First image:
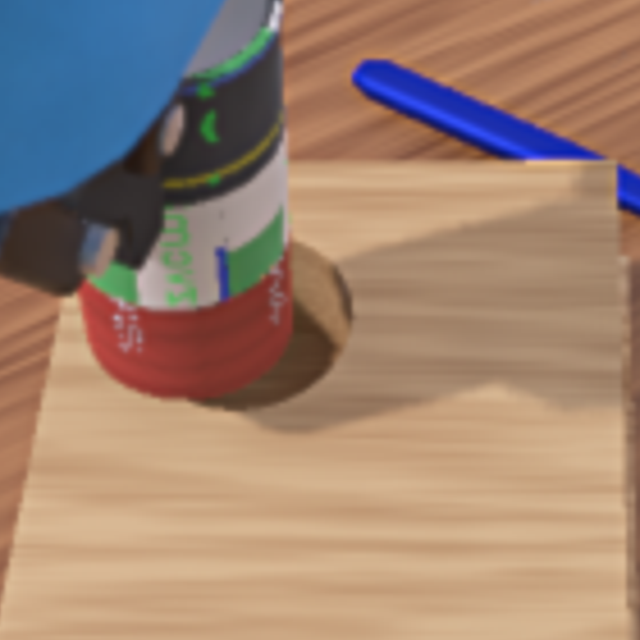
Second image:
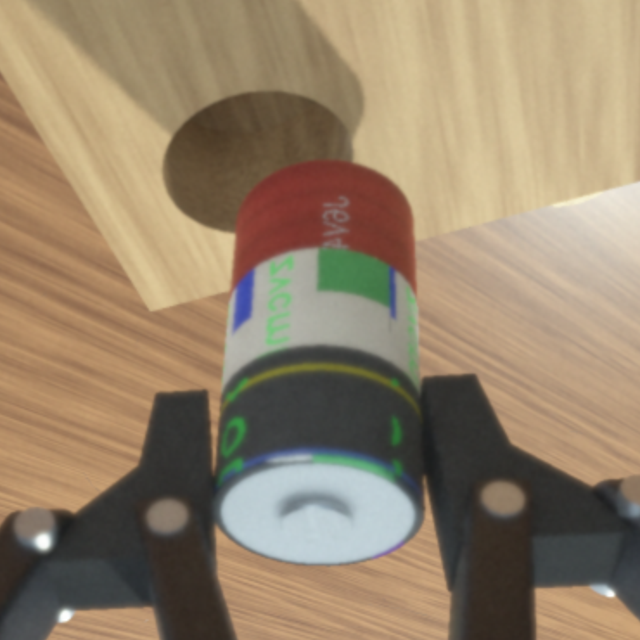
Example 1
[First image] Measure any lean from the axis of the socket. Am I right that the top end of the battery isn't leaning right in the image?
No

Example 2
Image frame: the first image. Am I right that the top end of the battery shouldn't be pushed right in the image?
Yes

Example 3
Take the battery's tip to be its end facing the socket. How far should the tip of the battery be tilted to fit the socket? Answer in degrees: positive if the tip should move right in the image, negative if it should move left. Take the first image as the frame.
+7°

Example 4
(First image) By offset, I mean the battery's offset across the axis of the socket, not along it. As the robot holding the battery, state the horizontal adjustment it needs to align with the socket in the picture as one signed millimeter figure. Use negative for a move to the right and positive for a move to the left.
-7.0 mm

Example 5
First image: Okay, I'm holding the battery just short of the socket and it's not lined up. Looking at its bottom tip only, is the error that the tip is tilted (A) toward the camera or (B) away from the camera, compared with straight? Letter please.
A

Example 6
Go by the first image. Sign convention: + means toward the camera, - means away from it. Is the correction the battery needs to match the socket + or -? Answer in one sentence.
The correction is -.
